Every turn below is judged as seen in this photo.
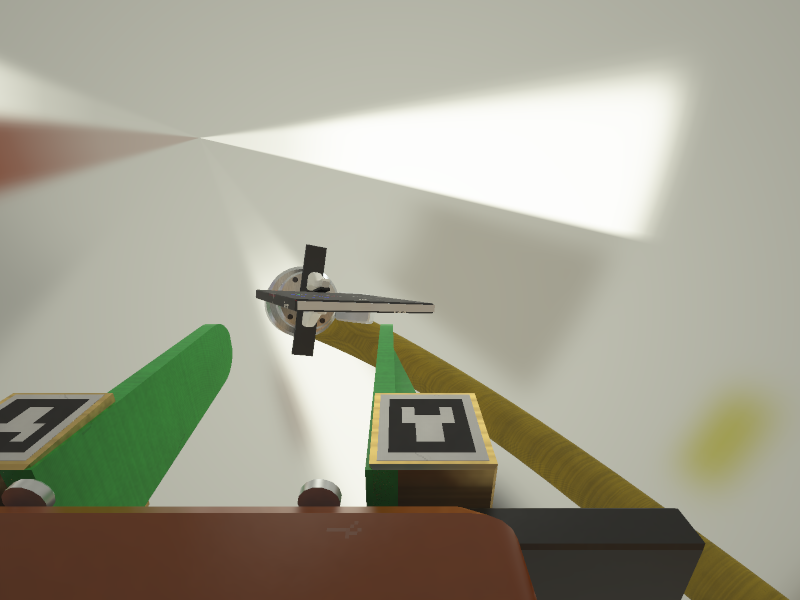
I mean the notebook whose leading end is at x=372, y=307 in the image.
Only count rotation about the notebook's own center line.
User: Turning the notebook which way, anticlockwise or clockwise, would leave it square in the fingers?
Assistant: clockwise
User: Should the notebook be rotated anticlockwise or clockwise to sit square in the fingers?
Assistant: clockwise
